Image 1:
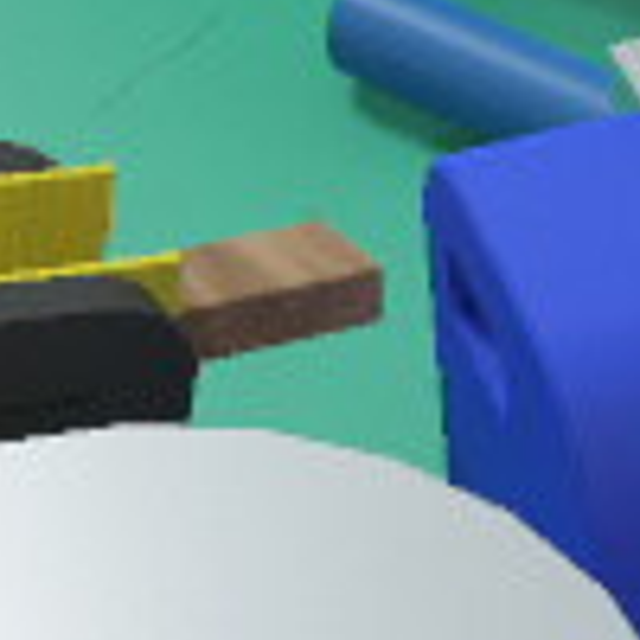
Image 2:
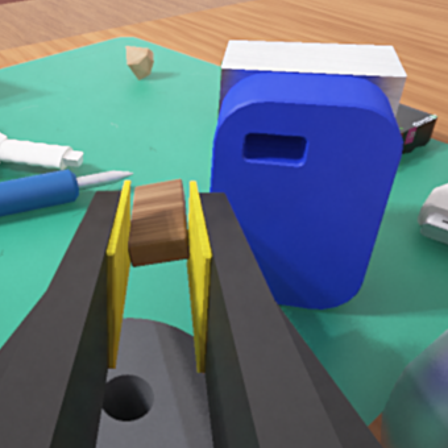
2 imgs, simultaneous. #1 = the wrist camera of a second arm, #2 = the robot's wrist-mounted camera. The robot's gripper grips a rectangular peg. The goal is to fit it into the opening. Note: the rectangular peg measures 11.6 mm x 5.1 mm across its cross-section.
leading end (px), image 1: x=353, y=269
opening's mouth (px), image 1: x=475, y=331
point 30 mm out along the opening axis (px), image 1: x=85, y=429
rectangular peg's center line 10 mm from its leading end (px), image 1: x=245, y=293
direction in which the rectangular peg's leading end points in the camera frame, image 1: [0.87, -0.19, 0.45]
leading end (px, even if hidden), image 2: x=160, y=191
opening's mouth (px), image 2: x=274, y=149
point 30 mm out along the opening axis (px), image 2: x=269, y=228
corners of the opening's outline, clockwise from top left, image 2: x=245, y=133, x=307, y=138, x=302, y=165, x=242, y=160
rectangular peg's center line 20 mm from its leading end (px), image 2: x=159, y=227
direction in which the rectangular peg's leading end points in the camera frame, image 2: [0.08, -0.41, 0.91]
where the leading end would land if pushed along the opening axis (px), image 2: x=162, y=184
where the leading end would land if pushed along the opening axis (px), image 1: x=393, y=259

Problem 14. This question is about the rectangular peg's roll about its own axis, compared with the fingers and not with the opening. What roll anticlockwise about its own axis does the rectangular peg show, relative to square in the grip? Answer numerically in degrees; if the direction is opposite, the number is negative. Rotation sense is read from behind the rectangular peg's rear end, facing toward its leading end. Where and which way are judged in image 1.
12

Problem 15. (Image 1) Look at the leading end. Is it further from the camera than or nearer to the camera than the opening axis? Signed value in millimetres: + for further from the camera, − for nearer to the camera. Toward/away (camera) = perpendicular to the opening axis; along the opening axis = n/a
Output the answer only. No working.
27

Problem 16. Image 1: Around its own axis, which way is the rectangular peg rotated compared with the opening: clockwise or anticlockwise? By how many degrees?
12 deg anticlockwise

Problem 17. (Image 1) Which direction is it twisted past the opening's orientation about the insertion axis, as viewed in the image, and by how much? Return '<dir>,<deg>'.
counterclockwise,12

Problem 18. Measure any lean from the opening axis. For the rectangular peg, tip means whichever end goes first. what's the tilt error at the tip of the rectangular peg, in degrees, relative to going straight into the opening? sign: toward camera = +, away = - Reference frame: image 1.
-15°

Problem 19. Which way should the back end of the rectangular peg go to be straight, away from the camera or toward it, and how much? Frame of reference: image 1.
Away from the camera, 15 degrees.
